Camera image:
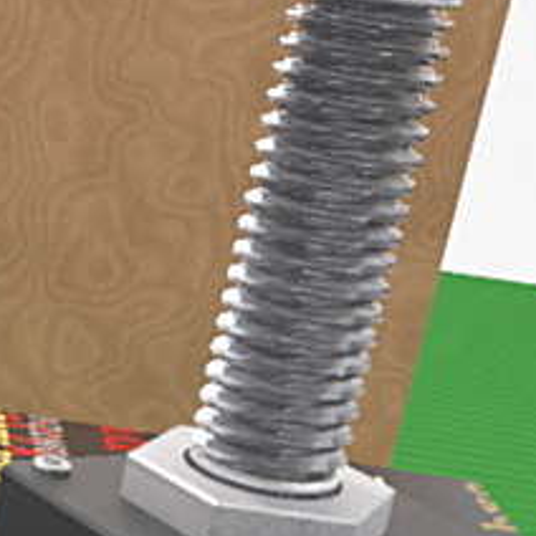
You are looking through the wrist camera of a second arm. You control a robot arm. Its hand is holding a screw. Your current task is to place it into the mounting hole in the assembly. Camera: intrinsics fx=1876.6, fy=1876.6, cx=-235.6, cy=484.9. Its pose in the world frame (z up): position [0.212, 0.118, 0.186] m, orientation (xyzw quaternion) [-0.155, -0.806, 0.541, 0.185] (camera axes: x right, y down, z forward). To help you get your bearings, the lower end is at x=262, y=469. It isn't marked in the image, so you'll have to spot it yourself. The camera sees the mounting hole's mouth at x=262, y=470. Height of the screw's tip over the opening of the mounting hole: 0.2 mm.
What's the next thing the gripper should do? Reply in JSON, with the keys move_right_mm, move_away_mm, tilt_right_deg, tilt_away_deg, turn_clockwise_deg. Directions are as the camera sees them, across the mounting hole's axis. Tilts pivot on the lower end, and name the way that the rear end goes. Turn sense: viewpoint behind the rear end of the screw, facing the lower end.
{"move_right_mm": 0.0, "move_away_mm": 0.0, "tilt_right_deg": 0, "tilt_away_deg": 0, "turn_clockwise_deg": 0}

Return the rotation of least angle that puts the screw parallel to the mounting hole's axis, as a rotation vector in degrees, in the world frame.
[0, 0, 0]

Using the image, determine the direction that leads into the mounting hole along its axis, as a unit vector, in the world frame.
[0.00, 0.00, -1.00]

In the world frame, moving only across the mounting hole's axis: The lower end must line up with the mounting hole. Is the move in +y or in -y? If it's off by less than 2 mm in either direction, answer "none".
none

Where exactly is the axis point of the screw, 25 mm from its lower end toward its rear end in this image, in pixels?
x=307, y=282

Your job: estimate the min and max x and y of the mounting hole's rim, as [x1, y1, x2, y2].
[182, 442, 342, 500]

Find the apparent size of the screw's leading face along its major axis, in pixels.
144

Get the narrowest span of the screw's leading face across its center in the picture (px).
41

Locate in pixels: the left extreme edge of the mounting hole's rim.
x=183, y=452

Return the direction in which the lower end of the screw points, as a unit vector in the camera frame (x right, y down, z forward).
[-0.13, 0.93, 0.35]

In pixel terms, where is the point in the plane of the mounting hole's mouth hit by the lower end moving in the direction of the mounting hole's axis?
x=262, y=470

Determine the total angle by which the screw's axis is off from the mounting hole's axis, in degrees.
0
